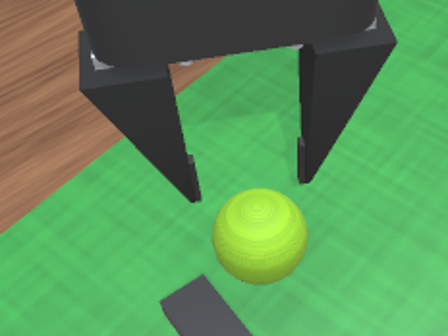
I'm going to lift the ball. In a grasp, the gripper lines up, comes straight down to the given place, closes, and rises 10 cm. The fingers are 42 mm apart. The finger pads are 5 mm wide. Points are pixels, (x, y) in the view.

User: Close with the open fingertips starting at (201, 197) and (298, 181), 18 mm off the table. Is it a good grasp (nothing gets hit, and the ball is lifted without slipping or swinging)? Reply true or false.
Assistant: false
